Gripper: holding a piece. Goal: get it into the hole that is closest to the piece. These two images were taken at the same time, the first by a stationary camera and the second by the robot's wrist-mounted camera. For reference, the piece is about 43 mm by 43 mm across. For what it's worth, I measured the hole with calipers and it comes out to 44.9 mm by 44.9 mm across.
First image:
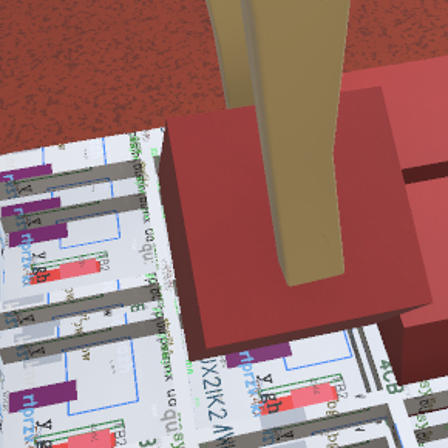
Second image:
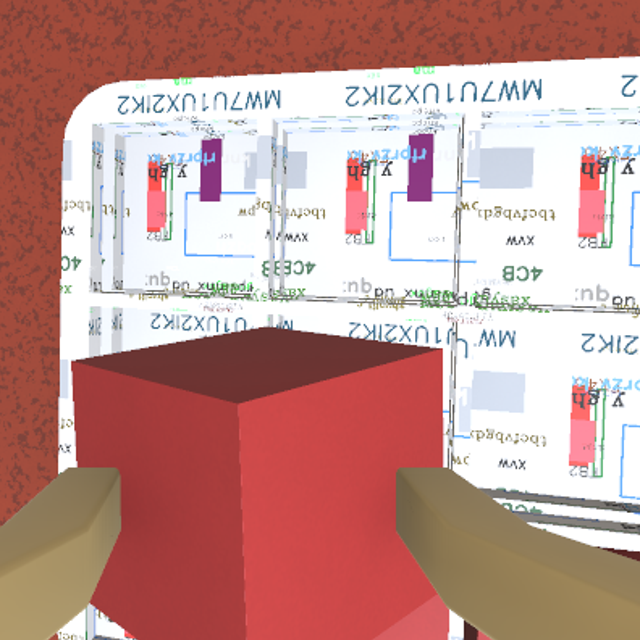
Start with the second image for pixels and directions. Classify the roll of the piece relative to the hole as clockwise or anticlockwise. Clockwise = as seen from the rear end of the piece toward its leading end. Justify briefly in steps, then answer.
Across its leading end, its midline runs from [343, 336] to [348, 548]
Matched to the hole, that would run from [346, 336] to [346, 547]
So it's rolled about 2° anticlockwise
=> Anticlockwise
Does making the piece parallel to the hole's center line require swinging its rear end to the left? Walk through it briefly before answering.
Leading end at [346, 443]
30 mm back along its center line: [233, 485]
If it were straight, that would be at [327, 494]
The difference has a component of 100.6 px to the left
At about 6.11 px/mm, that's 100.6 / 6.11 = 16.5 mm
Its rear end leans asin(16.5 / 30) = 33° that way, so its leading end points to the right
=> No
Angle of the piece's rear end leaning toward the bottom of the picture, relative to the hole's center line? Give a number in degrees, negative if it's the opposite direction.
3
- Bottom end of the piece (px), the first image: [264, 249]
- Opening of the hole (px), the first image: [272, 331]
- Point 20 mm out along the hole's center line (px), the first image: [268, 280]
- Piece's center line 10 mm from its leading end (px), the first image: [270, 242]
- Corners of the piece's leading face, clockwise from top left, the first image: [157, 175], [333, 146], [373, 324], [189, 362]
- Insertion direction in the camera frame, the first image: [0.03, 0.77, 0.64]
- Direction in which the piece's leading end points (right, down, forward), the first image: [-0.16, 0.32, 0.93]
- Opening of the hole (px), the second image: [356, 410]
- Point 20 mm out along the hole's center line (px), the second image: [349, 431]
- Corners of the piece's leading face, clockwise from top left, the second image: [266, 326], [442, 348], [445, 588], [272, 516]
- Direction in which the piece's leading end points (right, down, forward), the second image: [0.75, -0.08, 0.66]
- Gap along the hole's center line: 31.0 mm
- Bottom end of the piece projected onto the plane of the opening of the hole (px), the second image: [358, 409]
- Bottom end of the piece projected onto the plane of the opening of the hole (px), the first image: [270, 330]
